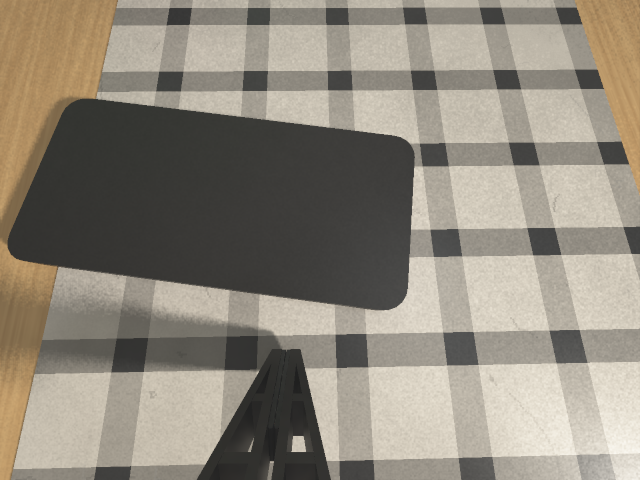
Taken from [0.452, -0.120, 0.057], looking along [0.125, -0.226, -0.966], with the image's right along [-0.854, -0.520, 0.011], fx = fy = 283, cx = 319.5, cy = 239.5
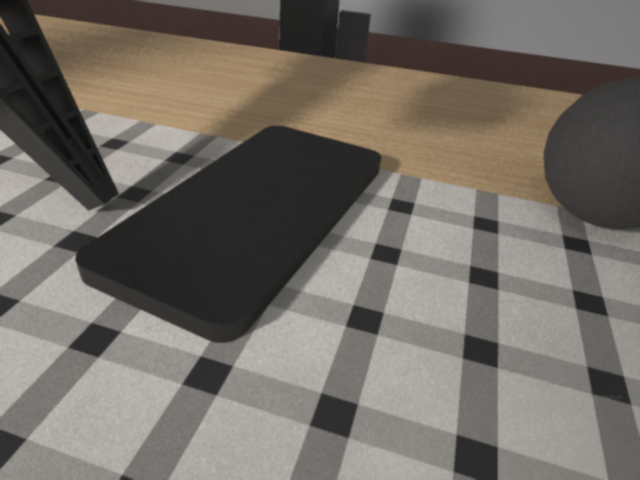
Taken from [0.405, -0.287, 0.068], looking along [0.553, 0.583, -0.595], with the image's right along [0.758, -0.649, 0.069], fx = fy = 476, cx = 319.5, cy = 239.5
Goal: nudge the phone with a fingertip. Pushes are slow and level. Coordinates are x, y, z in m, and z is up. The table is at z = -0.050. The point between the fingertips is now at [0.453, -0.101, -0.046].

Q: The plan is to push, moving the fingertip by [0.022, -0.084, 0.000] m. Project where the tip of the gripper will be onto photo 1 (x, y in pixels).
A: [352, 146]

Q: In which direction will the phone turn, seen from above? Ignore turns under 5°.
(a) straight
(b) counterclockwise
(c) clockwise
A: b
